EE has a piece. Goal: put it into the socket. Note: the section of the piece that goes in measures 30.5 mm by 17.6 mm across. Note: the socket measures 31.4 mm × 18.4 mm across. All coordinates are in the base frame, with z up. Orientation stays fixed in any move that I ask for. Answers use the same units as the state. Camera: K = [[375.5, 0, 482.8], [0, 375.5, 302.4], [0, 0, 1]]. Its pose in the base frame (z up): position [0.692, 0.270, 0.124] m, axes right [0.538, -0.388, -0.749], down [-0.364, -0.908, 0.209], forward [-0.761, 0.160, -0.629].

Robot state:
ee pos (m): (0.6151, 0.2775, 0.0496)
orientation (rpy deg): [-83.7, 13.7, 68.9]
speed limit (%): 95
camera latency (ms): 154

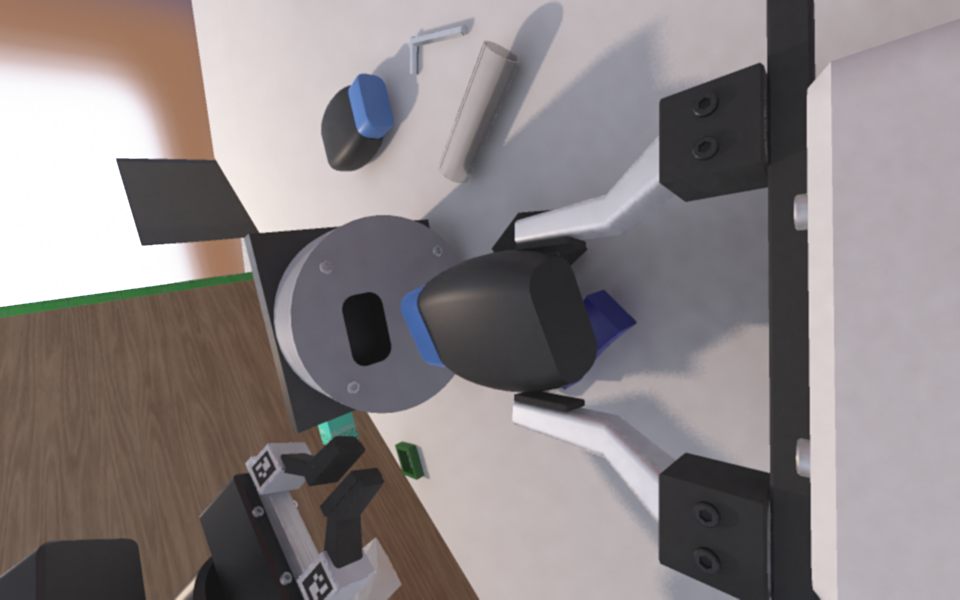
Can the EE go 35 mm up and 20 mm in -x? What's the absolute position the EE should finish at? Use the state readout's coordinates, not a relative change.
(0.5951, 0.2775, 0.0846)
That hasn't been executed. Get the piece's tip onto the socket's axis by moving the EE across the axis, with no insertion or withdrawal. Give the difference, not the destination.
(0.0003, 0.0007, 0.0125)
